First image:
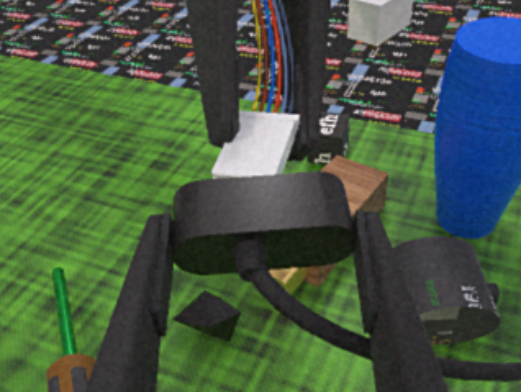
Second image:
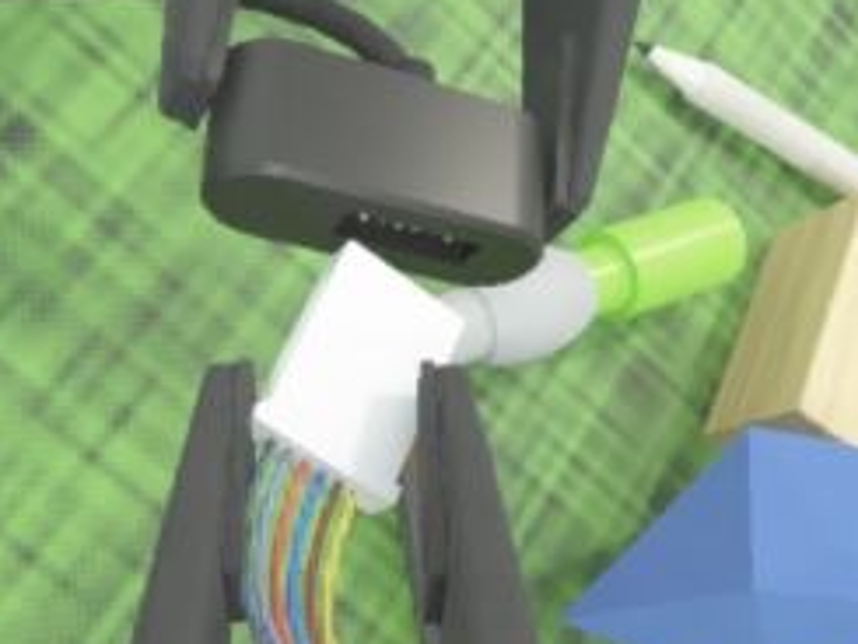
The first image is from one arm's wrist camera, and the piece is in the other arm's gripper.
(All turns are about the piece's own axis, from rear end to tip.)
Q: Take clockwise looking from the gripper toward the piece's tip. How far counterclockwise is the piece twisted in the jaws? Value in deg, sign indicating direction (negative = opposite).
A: -29
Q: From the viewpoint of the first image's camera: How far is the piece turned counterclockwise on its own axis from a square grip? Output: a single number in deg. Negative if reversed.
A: 29
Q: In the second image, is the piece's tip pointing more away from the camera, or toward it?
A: Away
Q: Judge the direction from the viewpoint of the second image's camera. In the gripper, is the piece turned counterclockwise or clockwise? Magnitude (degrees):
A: Clockwise, 29°
